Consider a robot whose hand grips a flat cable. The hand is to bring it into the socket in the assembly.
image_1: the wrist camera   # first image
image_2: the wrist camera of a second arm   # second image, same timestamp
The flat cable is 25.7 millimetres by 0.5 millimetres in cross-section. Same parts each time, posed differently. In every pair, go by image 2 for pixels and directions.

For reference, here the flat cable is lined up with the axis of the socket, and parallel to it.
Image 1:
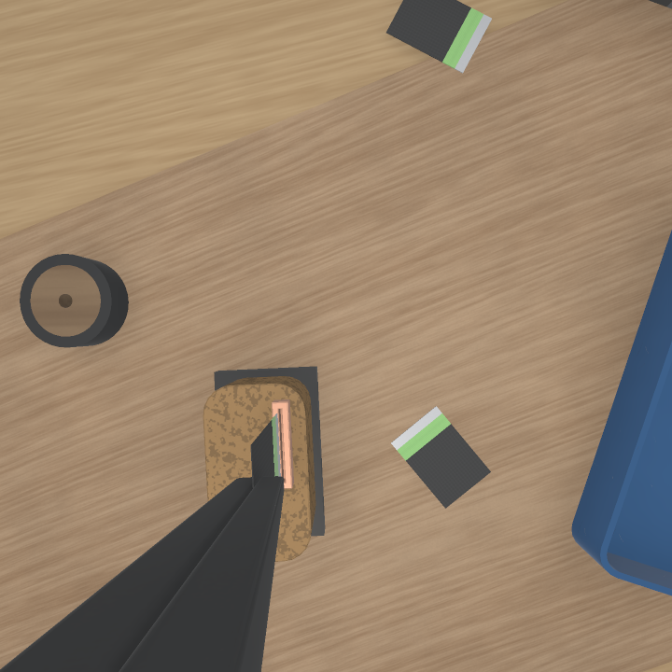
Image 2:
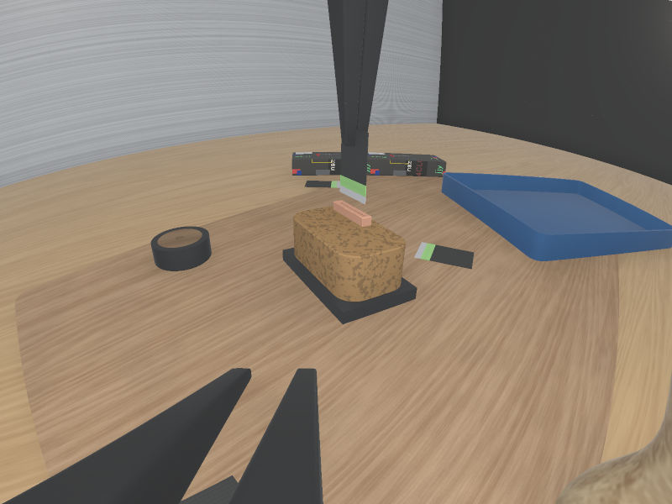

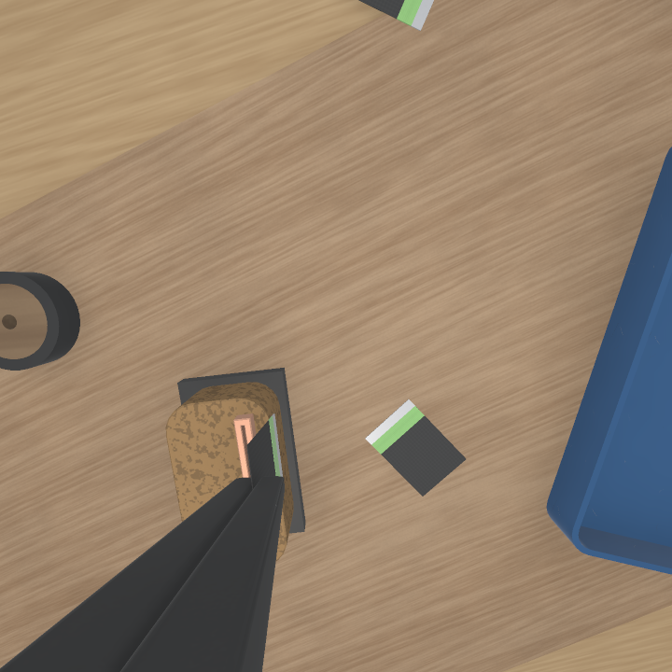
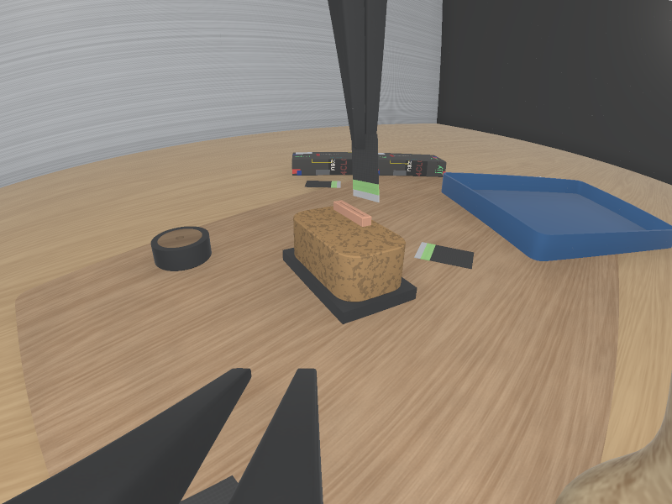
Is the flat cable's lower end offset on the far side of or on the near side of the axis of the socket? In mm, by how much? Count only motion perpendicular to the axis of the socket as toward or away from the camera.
Far side, 10 mm
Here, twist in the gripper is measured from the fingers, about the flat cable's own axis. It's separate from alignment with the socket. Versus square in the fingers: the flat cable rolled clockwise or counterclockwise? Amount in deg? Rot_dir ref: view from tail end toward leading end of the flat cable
Counterclockwise, 4°
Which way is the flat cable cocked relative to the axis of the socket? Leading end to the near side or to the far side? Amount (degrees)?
Near side, 6°
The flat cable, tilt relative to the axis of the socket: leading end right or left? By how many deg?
Right, 4°
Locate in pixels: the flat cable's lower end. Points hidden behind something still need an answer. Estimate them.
(365, 198)
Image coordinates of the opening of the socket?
(351, 208)
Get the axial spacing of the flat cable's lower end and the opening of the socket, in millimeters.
3 mm

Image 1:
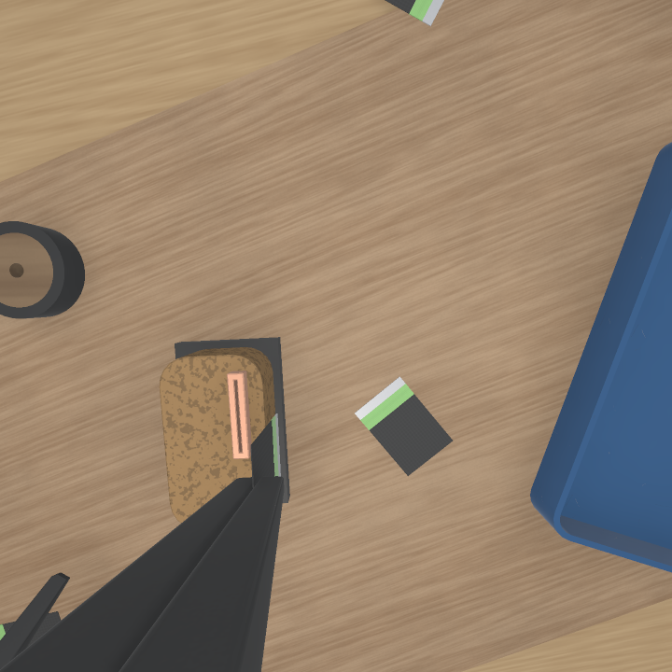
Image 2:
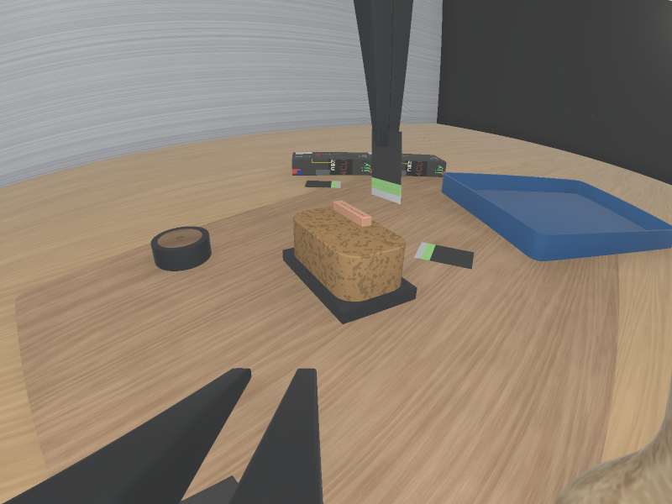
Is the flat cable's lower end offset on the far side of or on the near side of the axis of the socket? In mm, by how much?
0 mm
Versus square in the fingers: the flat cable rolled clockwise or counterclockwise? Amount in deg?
0°
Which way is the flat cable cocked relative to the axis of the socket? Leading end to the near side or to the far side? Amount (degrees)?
Near side, 3°
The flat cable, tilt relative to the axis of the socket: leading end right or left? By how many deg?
Right, 3°
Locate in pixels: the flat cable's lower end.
(385, 198)
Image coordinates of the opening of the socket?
(351, 208)
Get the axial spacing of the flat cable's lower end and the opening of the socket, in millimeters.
7 mm

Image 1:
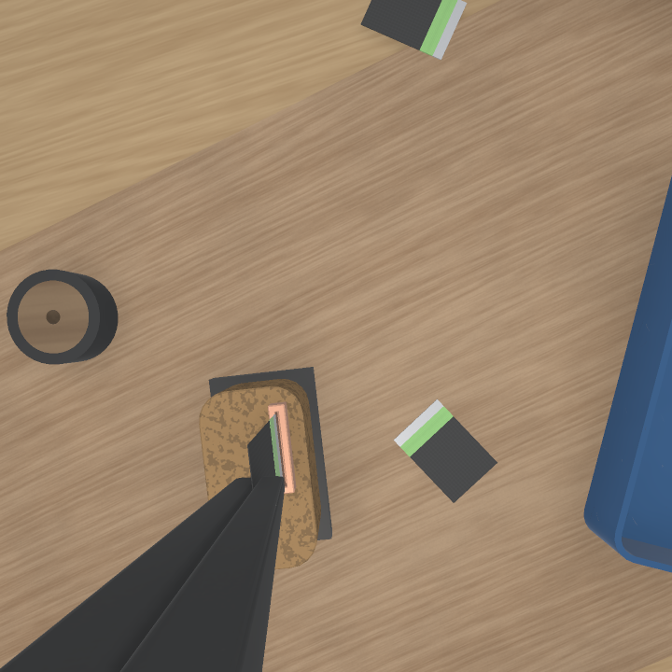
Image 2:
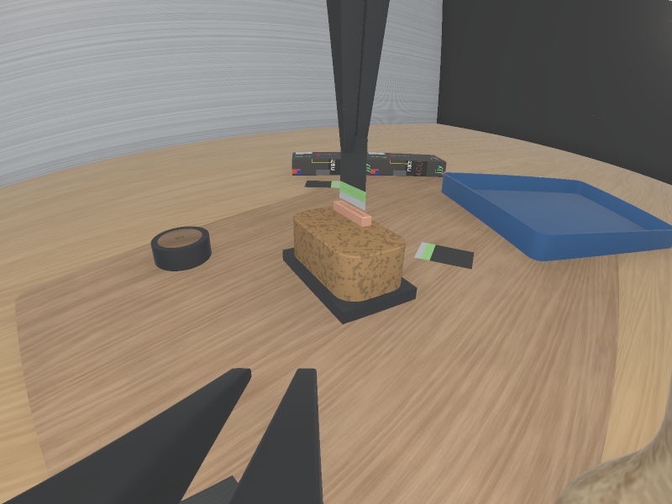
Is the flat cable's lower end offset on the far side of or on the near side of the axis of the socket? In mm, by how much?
0 mm
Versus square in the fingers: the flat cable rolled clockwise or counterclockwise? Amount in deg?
Counterclockwise, 4°
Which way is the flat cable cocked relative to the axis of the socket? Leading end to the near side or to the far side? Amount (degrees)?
0°
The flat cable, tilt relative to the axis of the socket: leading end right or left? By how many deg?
0°
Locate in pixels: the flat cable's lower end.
(351, 203)
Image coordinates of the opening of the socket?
(351, 208)
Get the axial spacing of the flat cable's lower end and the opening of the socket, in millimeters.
3 mm
